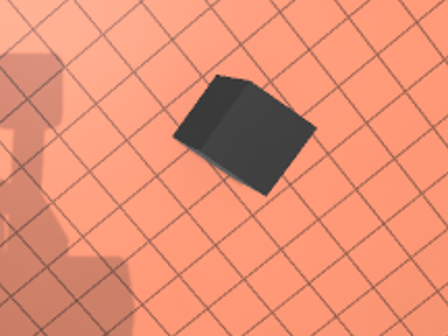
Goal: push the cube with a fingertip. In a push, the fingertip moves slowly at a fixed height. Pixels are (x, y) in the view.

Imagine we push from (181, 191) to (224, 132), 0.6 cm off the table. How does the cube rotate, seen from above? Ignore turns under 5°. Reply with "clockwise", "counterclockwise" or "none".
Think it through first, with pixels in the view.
In the view, it goes mostly up.
The center of mass is at (240, 132). Projected to the push's height, it's at (228, 128).
The push's line passes through the center of mass.
Pushing up, through the center of mass, slides it with almost no turn.
Answer: none
